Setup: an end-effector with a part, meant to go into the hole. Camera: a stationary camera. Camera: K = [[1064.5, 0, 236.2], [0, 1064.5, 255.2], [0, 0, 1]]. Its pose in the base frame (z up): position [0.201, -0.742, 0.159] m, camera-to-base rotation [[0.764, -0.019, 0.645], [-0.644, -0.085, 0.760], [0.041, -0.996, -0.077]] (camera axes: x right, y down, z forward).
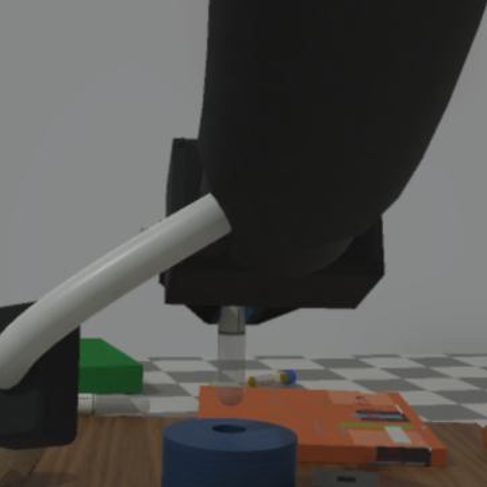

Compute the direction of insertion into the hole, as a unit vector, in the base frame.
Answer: [0.00, 0.00, -1.00]

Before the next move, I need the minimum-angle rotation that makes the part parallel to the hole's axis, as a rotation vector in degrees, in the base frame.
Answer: [2, 0, 0]

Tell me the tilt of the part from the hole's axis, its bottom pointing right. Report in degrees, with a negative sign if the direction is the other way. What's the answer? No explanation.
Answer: 1

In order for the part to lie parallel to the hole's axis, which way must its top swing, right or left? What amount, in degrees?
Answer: right, 1 deg

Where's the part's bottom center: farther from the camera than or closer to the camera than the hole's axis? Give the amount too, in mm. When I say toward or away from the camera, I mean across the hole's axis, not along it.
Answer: Hard to tell from this view: probably between 7.0 mm closer and 5.0 mm farther. A closer look or another angle would help.

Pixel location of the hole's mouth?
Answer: [228, 428]

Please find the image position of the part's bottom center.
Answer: [230, 405]

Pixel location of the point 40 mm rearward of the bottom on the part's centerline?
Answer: [231, 324]

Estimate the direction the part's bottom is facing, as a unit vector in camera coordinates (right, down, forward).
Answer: [-0.02, 1.00, 0.04]

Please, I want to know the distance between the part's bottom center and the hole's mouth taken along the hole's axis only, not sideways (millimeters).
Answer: 12.4 mm

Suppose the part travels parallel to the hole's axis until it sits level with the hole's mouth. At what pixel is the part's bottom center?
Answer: [229, 430]

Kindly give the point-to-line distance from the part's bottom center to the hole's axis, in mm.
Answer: 2.7 mm
